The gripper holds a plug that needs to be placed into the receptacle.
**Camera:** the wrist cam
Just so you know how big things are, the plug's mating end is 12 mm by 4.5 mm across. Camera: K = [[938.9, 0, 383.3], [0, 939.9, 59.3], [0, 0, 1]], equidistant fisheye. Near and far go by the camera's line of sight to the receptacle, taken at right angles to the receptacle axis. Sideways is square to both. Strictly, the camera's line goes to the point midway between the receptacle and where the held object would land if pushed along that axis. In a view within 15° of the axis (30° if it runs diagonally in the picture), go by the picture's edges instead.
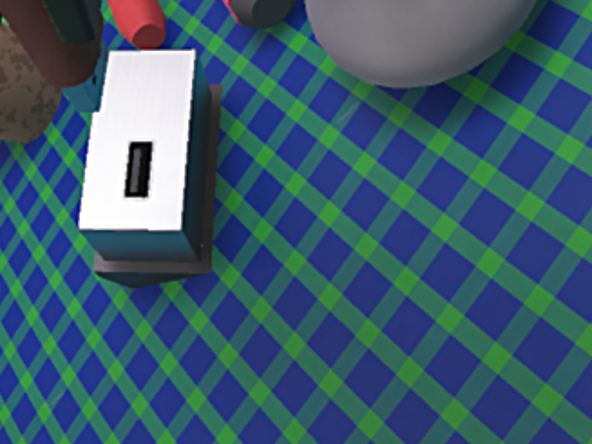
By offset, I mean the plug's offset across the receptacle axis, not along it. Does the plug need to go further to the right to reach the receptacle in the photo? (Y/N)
N
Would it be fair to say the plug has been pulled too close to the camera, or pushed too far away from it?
pushed
